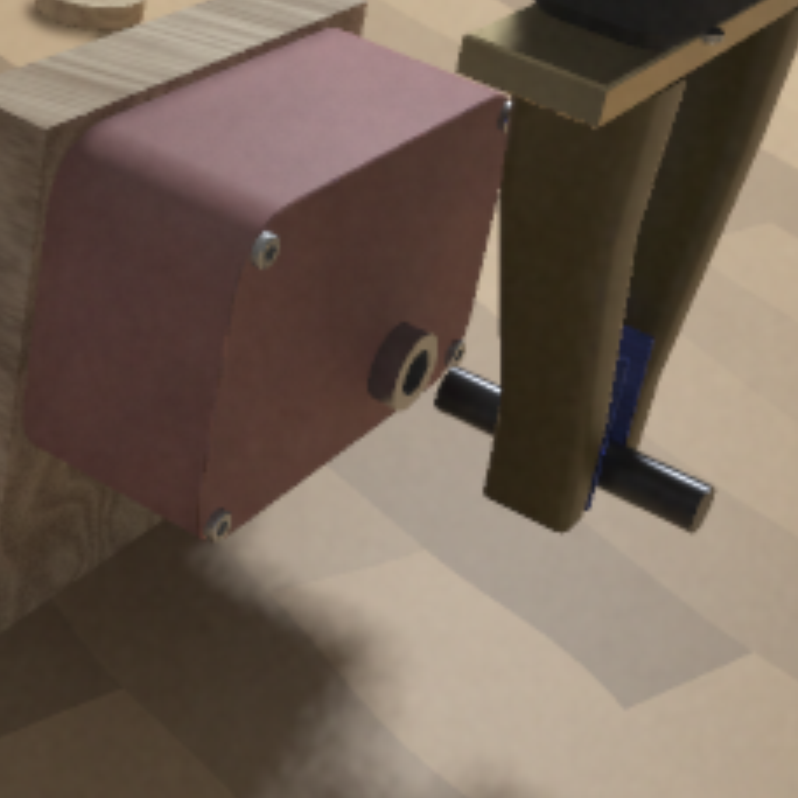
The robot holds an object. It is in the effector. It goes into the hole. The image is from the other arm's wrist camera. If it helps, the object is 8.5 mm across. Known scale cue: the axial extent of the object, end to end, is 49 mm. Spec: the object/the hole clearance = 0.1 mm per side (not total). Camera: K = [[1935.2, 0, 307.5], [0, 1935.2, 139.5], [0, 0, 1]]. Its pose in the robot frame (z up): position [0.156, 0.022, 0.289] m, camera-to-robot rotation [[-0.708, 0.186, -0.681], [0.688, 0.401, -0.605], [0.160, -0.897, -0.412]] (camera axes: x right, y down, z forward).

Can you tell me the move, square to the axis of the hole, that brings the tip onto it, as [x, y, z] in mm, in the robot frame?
[0.1, 0.0, 0.0]
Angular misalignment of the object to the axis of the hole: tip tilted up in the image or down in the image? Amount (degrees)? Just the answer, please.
down, 0.1°
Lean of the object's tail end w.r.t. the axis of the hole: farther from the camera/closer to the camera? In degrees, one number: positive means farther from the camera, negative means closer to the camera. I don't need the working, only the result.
0.1
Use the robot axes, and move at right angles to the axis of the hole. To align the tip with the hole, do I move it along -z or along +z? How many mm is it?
0.0 mm
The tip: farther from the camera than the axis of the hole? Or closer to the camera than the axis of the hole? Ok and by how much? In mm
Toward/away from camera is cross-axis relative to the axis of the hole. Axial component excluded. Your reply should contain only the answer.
farther, 0.1 mm
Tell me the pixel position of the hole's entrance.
(416, 372)
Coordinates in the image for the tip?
(447, 387)
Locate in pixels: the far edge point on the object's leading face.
(454, 391)
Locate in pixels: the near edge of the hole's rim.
(408, 369)
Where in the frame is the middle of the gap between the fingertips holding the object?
(559, 479)
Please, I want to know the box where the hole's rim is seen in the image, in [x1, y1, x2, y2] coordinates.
[402, 349, 429, 395]
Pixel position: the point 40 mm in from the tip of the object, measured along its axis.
(655, 487)
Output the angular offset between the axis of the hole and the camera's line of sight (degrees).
69.1°
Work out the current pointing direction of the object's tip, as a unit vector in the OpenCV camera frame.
[-0.82, -0.35, 0.45]
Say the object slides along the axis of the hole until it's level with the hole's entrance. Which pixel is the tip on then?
(416, 372)
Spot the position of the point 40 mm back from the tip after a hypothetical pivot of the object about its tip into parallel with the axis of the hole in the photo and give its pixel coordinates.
(654, 487)
